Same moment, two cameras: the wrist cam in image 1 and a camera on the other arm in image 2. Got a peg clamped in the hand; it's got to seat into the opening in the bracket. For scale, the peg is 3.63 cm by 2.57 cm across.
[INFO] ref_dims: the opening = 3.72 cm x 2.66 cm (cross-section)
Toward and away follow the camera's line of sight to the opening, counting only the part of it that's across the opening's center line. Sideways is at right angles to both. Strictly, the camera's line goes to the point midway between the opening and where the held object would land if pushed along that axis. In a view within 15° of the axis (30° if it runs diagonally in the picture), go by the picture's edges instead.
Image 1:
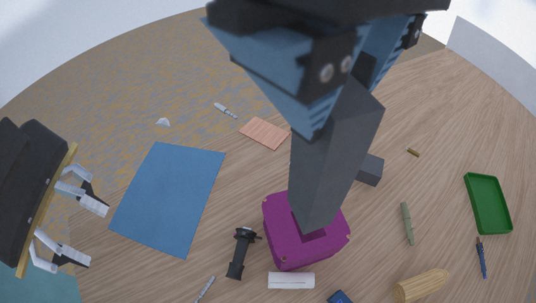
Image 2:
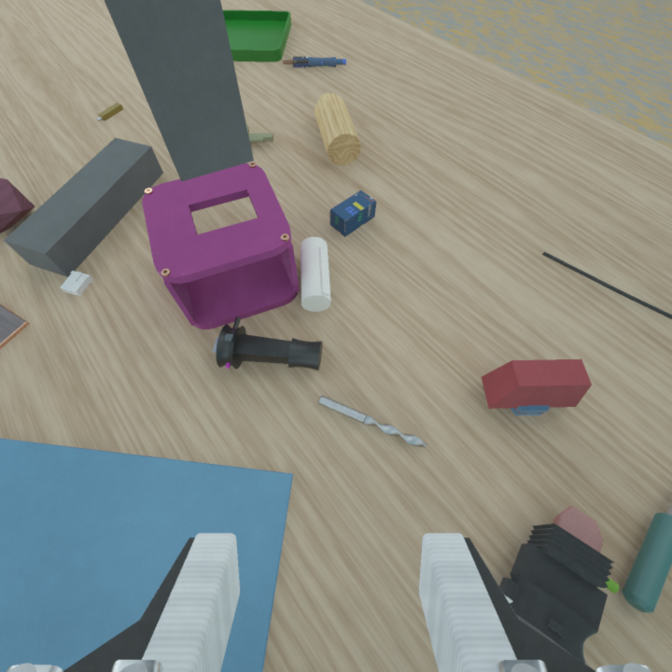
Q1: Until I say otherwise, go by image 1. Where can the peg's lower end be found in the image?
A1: (308, 211)
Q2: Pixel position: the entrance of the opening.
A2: (308, 223)
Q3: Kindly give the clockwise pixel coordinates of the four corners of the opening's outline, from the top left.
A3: (290, 211), (313, 204), (326, 235), (302, 243)
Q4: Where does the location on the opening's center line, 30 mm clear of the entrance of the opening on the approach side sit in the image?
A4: (312, 211)
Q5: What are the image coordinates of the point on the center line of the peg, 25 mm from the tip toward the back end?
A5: (312, 197)
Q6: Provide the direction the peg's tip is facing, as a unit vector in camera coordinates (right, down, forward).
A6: [0.02, 0.62, 0.78]
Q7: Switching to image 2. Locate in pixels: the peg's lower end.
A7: (211, 155)
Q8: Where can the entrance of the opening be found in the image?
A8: (222, 211)
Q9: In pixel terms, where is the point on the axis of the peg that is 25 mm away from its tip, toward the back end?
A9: (195, 105)
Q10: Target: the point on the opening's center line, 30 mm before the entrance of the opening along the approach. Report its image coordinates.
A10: (208, 167)
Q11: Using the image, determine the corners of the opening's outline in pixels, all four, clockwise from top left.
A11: (188, 205), (247, 189), (258, 217), (196, 234)
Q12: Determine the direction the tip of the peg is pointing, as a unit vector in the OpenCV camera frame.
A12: [0.01, 0.49, 0.87]
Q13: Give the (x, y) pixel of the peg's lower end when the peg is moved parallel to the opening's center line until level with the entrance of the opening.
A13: (231, 217)
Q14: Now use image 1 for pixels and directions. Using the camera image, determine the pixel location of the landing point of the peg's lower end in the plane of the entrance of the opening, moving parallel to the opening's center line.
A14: (302, 228)
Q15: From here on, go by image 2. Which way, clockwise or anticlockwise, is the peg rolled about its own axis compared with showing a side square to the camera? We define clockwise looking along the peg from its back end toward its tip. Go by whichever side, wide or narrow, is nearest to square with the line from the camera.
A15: Anticlockwise
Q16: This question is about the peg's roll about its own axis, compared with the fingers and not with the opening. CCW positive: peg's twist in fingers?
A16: -22°
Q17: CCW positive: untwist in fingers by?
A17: +22°
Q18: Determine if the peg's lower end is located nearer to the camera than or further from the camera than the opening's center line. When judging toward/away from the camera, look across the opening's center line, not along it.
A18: Nearer
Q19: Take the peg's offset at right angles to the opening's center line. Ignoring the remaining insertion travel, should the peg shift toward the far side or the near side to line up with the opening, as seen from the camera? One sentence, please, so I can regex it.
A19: It should shift toward the far side.
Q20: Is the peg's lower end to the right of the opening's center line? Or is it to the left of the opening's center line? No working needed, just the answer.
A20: Right
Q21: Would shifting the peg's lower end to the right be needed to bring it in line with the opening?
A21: No
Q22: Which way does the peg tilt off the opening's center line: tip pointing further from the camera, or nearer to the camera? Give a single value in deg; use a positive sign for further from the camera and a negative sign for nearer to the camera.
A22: 1
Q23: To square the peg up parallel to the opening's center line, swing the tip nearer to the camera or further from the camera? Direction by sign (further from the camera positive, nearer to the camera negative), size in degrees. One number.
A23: -1
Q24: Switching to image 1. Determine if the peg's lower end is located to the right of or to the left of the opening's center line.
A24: Left
